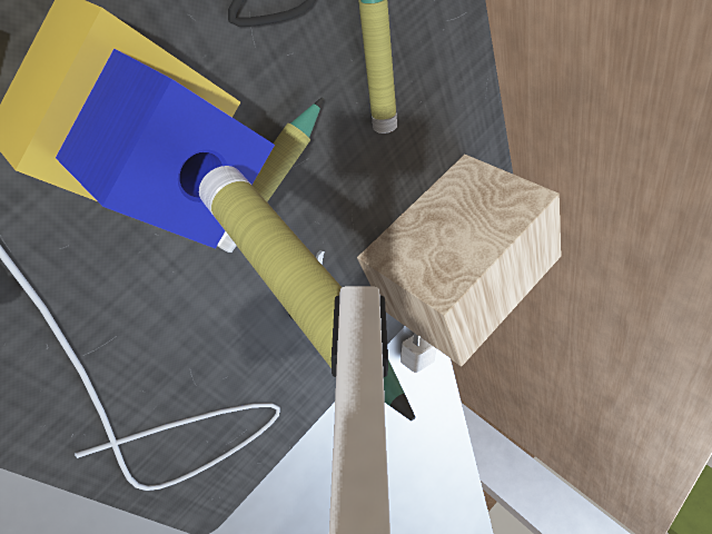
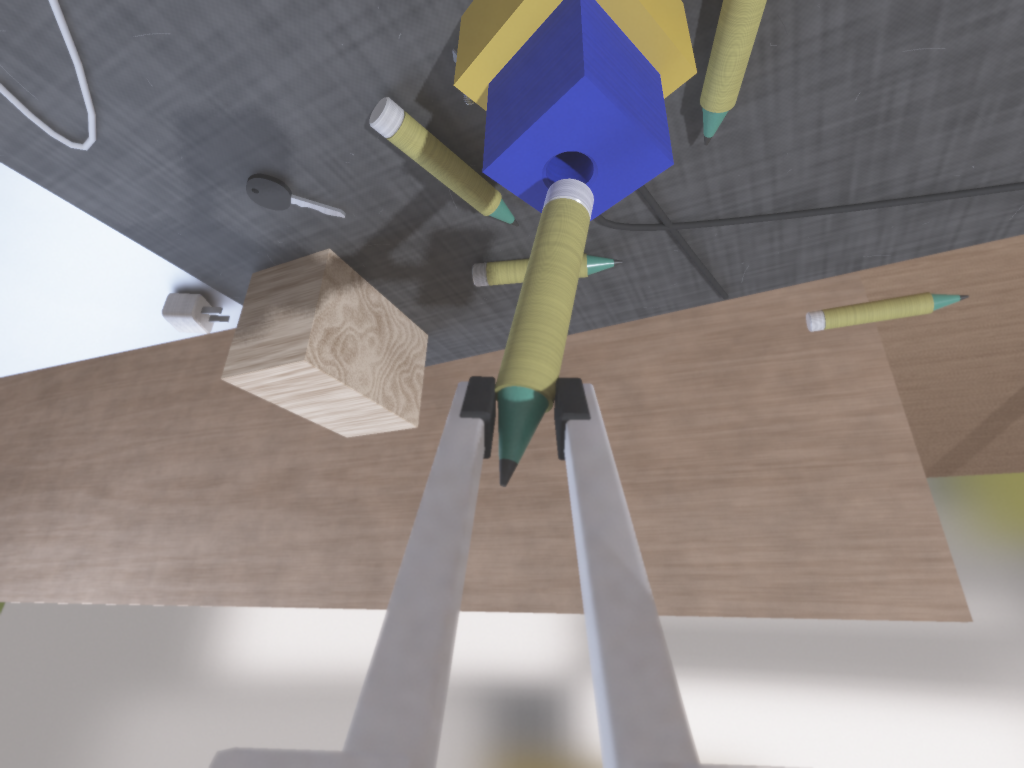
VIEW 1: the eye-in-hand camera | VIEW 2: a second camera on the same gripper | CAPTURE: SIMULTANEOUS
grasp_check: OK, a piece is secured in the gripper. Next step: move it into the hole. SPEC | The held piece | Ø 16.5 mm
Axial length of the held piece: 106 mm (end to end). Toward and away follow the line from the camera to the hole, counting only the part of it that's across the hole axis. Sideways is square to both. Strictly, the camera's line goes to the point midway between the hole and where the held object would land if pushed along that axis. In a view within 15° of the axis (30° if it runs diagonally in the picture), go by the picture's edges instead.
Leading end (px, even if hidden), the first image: [220, 185]
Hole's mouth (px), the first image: [203, 176]
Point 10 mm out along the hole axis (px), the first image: [217, 186]
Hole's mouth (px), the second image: [569, 174]
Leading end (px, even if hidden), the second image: [570, 197]
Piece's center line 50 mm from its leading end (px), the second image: [544, 309]
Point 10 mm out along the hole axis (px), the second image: [570, 195]
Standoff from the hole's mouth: 9.8 mm
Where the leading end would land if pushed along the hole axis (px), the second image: [569, 176]
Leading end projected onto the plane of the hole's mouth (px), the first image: [206, 175]

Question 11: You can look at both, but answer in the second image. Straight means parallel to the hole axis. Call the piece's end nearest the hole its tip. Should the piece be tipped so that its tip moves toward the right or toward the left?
Its tip should move toward the left.

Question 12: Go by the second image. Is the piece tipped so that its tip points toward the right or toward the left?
Its tip points toward the right.

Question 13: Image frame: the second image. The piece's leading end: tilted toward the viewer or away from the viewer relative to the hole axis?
Away

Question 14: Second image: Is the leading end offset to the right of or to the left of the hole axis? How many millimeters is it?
0.0 mm

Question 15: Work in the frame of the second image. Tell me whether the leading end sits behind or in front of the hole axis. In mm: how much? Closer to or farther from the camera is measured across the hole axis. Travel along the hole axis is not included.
Behind, 1.0 mm

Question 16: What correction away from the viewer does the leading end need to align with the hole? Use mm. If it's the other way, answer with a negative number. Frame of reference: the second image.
-1.0
